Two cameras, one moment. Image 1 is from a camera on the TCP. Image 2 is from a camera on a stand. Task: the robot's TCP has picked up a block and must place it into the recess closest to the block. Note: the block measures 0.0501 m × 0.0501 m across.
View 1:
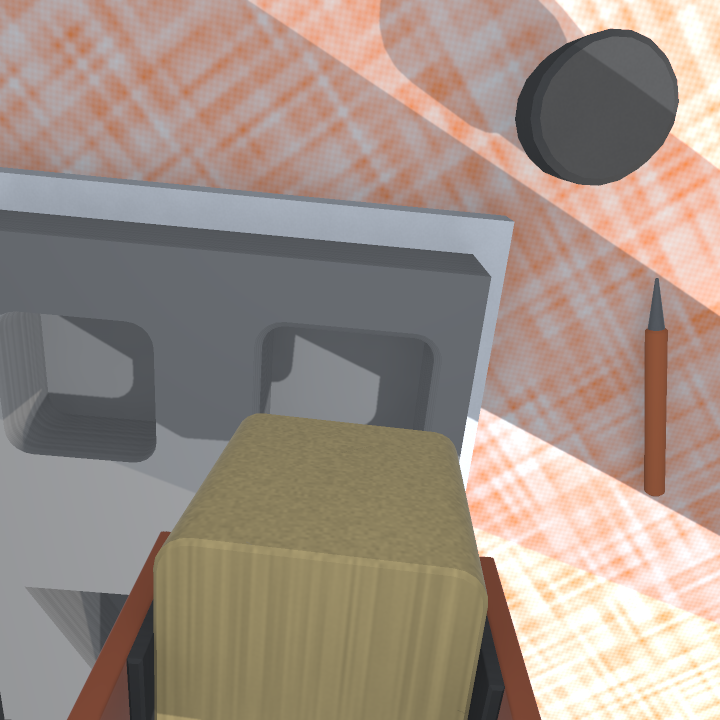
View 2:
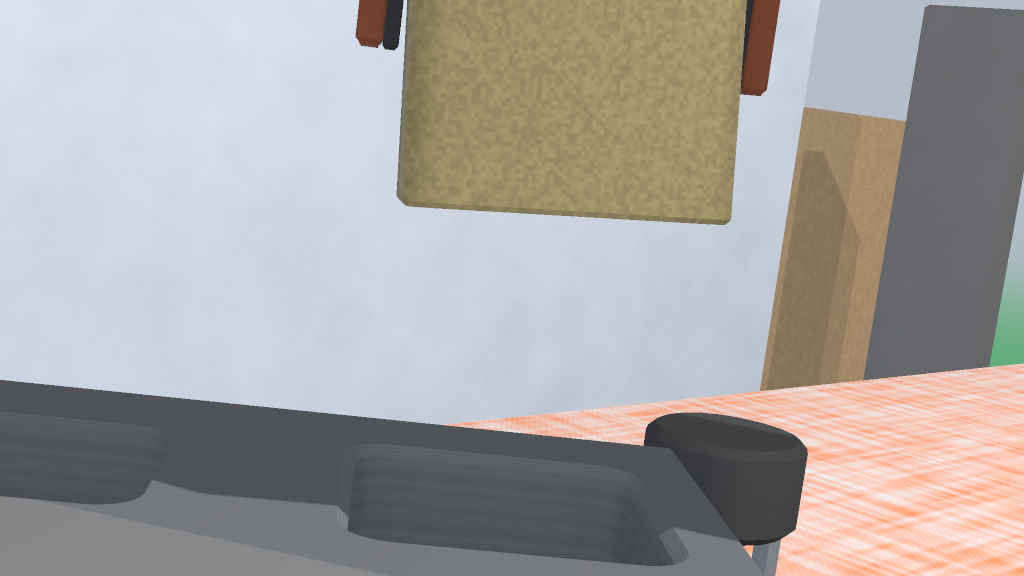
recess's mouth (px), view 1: x=342, y=413
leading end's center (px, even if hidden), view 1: x=339, y=519
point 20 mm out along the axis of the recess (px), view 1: x=340, y=445
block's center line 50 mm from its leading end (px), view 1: x=310, y=687
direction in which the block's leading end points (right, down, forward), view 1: [0.06, -0.28, 0.96]
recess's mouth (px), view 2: x=504, y=498
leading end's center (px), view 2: x=551, y=212
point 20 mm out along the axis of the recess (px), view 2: x=519, y=384
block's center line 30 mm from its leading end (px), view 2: x=562, y=27
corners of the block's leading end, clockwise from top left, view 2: x=400, y=200, x=666, y=216, x=732, y=225, x=406, y=206
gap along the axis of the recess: 49.9 mm
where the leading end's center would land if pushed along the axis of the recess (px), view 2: x=512, y=504
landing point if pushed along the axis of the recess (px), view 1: x=345, y=422
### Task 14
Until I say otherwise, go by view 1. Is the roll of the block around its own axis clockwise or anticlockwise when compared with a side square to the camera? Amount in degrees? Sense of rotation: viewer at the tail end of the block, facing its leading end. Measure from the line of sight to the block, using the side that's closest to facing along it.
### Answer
anticlockwise, 4°
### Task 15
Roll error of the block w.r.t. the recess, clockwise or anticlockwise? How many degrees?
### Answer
0°
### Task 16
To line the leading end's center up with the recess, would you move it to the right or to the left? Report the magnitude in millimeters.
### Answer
left, 1.1 mm
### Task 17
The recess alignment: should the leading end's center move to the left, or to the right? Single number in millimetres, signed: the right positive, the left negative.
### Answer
-1.1
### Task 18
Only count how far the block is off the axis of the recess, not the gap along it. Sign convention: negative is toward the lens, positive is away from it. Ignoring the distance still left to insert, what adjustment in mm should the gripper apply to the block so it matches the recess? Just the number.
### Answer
-3.1
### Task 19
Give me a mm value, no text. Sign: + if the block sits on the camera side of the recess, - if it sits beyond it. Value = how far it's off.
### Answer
-3.1
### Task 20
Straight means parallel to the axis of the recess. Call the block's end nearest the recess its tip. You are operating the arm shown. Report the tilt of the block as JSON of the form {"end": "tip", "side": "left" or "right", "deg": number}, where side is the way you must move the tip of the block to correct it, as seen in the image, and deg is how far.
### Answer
{"end": "tip", "side": "left", "deg": 3}
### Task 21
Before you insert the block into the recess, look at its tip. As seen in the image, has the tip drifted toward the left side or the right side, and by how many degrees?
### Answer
The right side, 3 degrees
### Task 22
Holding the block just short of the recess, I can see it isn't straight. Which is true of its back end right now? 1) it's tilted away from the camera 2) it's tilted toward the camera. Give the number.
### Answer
2
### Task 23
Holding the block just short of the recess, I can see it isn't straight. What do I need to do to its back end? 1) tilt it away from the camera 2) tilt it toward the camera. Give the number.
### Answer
1
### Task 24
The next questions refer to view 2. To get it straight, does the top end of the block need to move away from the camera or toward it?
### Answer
Toward
